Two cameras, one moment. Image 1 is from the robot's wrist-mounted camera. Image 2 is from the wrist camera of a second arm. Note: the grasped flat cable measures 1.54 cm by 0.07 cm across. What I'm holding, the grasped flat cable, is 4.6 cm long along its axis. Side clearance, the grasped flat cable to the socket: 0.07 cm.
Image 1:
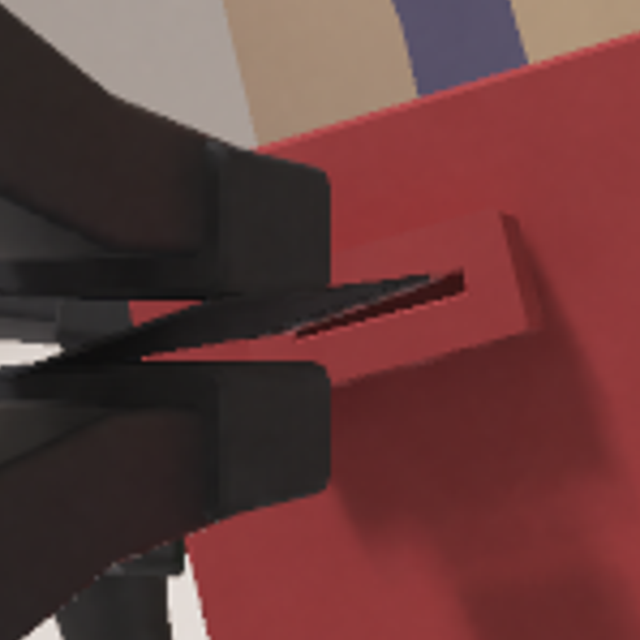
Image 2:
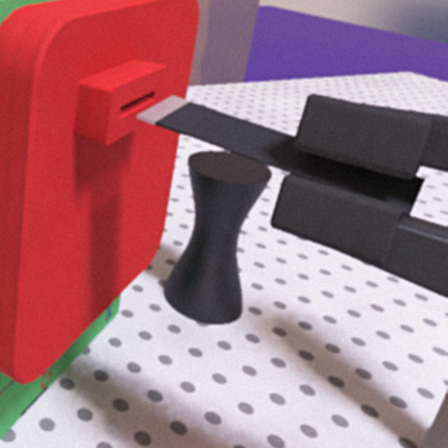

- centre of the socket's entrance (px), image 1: [378, 305]
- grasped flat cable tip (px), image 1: [366, 302]
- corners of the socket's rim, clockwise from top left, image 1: [291, 318], [460, 270], [466, 292], [297, 339]
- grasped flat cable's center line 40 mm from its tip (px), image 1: [149, 334]
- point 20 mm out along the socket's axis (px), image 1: [298, 298]
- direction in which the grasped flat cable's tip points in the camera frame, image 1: [0.24, -0.07, 0.97]
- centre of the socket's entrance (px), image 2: [139, 103]
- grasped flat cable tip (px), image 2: [155, 106]
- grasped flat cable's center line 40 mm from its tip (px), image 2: [374, 181]
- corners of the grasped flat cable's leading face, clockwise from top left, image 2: [136, 115], [172, 95], [172, 98], [136, 118]
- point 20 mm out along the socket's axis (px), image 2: [236, 127]
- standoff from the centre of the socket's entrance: 4 mm
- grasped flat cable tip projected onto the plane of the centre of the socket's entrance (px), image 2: [139, 102]
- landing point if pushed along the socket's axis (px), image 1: [378, 303]

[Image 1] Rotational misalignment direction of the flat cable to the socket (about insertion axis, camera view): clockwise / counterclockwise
counterclockwise

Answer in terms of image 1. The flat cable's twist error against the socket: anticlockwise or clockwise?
The twist error is anticlockwise.

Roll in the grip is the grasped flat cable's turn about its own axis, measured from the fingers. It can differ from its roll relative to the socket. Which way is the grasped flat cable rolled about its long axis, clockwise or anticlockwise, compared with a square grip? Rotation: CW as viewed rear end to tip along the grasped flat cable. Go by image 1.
anticlockwise

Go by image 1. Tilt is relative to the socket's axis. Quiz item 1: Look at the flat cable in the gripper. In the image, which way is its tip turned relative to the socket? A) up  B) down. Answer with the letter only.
A

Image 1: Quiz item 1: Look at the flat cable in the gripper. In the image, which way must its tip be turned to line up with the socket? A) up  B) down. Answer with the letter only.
B
